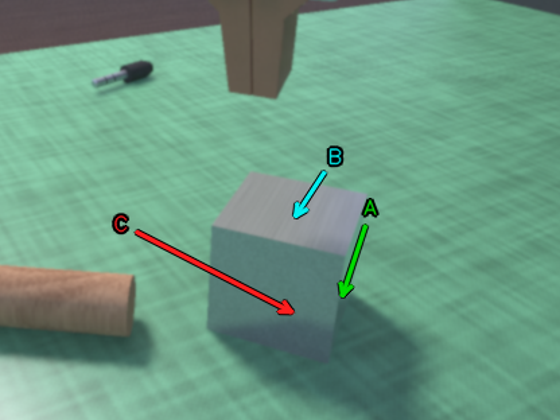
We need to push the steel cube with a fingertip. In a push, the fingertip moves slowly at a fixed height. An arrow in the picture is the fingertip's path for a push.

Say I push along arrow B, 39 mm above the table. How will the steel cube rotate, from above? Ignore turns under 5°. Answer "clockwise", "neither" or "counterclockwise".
neither
